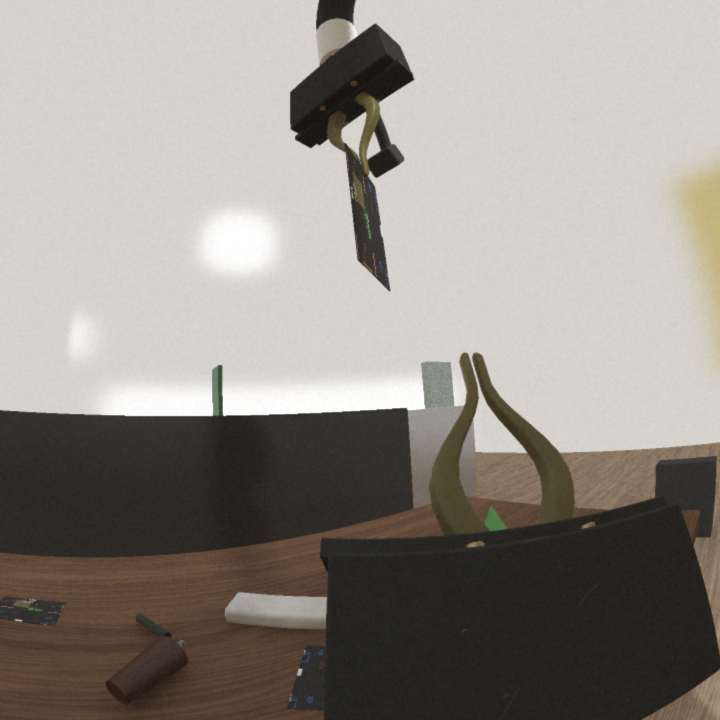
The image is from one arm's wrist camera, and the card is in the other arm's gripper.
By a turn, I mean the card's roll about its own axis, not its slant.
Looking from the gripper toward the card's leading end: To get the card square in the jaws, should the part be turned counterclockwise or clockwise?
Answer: Clockwise
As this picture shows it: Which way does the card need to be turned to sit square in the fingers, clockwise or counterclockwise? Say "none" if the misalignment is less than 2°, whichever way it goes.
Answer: Counterclockwise
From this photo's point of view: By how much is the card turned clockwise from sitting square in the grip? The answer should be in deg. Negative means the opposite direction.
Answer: 19.2
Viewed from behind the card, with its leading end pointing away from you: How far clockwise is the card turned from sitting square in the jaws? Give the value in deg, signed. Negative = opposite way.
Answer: -19.2
